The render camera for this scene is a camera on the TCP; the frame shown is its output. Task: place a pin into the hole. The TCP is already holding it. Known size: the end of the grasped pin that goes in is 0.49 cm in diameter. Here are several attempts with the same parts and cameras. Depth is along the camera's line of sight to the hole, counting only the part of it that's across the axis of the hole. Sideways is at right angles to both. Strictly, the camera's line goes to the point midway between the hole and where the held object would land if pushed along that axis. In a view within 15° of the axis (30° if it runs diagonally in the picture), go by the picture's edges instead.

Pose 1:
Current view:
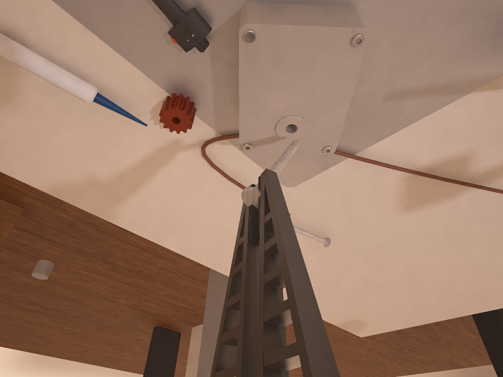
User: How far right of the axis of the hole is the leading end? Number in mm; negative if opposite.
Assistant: 4
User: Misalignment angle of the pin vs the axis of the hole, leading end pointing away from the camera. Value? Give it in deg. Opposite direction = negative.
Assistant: 20
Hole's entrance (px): x=291, y=129
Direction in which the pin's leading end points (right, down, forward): [0.42, -0.50, 0.76]

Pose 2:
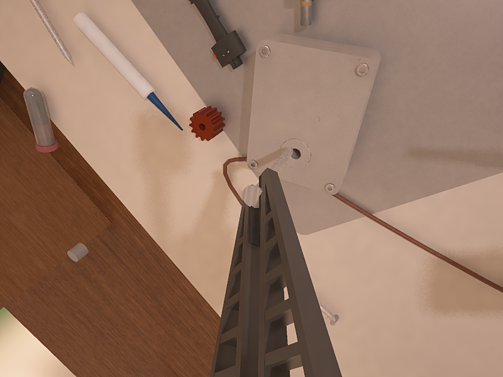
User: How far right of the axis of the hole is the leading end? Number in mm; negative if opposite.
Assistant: -4
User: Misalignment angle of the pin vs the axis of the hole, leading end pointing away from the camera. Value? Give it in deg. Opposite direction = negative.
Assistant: 7
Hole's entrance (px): x=294, y=154
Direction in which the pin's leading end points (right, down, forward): [0.35, -0.43, 0.83]
